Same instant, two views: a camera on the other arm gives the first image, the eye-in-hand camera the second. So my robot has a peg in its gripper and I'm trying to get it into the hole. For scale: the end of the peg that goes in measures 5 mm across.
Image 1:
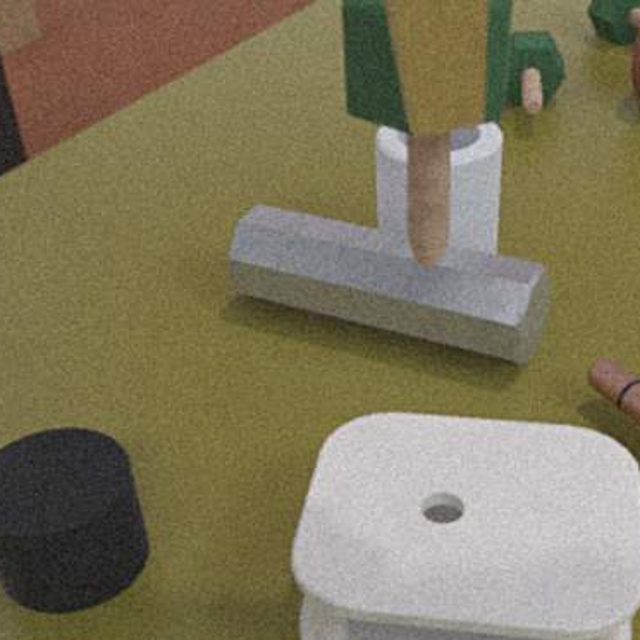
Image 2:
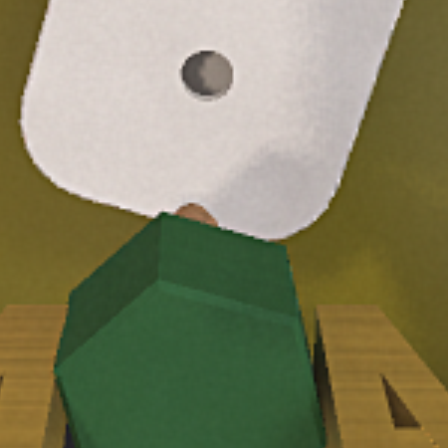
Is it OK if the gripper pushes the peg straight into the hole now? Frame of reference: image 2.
Not yet. Move the peg 1.9 mm to the right and 1.9 mm nearer to the camera. Then push it straight in.
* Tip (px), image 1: (428, 258)
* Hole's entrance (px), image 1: (442, 507)
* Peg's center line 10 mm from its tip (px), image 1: (428, 181)
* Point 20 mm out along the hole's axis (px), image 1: (444, 398)
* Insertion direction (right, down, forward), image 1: [0.04, 0.74, 0.67]
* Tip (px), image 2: (191, 220)
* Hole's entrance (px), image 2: (207, 76)
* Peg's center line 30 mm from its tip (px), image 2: (191, 398)
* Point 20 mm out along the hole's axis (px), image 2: (209, 128)
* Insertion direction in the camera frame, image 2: [0.00, -0.24, 0.97]
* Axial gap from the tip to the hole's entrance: 40.3 mm
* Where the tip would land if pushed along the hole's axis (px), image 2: (192, 91)
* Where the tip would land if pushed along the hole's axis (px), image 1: (427, 500)
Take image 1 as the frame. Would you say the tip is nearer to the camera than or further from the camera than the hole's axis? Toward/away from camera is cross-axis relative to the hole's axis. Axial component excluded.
Further
